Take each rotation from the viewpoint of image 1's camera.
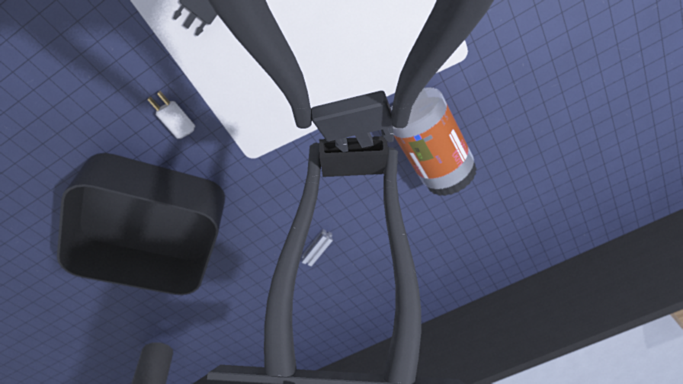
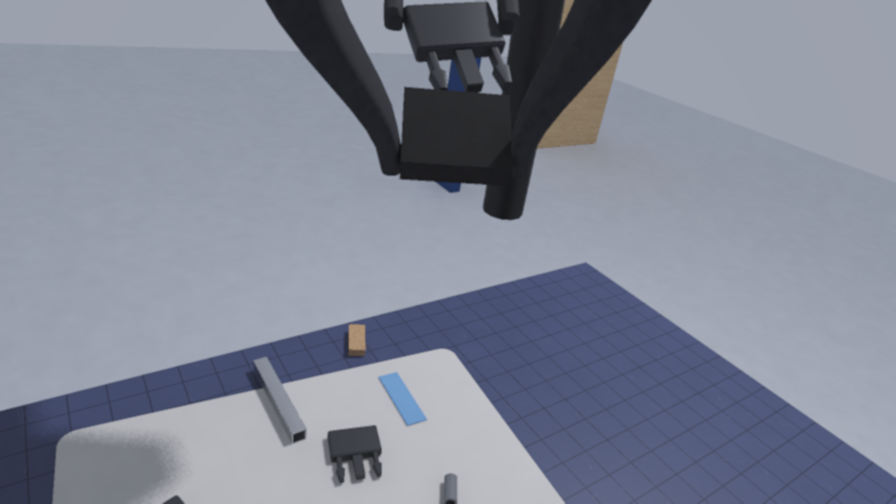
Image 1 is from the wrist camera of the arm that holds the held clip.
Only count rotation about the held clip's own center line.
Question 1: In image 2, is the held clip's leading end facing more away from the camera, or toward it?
toward
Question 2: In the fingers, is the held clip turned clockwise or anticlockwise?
anticlockwise
